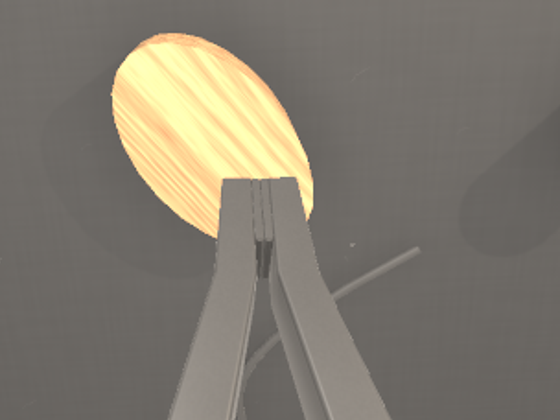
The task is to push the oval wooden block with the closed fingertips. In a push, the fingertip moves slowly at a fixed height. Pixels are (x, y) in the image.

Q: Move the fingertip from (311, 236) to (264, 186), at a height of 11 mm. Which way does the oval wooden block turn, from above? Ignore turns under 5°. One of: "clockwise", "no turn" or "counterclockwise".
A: no turn
